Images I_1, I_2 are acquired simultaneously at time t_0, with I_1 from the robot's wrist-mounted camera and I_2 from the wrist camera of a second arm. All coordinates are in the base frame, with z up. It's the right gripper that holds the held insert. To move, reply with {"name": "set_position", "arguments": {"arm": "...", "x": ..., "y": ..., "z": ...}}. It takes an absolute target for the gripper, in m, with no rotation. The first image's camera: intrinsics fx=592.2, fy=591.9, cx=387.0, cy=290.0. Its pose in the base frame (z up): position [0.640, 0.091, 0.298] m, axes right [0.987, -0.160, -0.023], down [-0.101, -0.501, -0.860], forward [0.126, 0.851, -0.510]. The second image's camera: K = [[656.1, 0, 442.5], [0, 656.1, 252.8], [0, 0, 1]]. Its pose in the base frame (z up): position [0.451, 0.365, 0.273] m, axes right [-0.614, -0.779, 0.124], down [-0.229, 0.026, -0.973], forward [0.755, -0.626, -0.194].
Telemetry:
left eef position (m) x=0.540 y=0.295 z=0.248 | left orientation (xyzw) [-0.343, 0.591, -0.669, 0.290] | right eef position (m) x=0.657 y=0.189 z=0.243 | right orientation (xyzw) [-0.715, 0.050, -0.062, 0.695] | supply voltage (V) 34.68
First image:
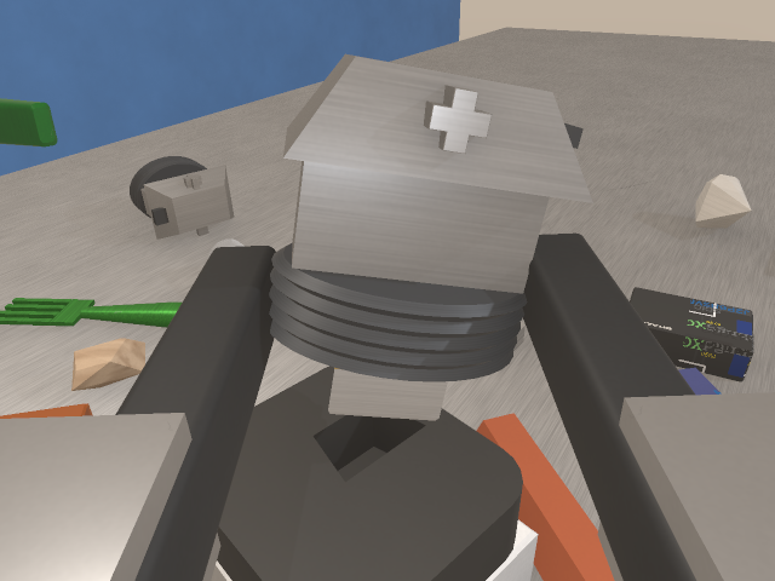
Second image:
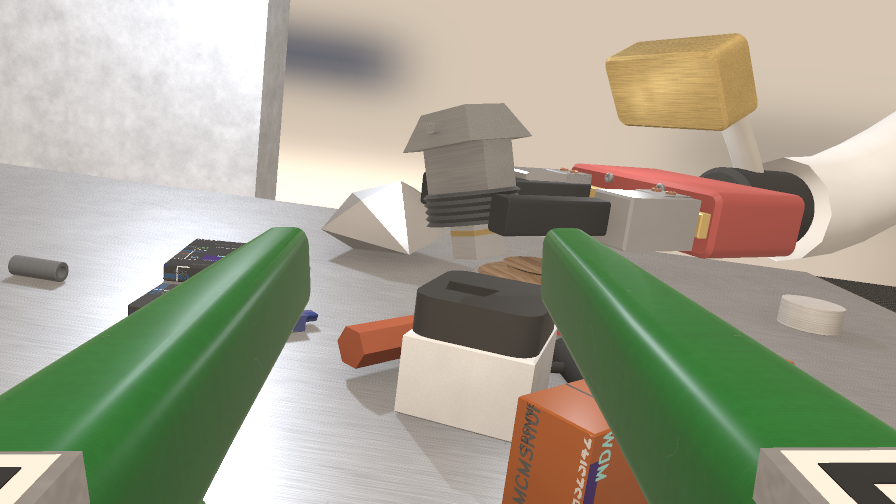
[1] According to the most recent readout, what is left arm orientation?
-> [-0.343, 0.591, -0.669, 0.290]
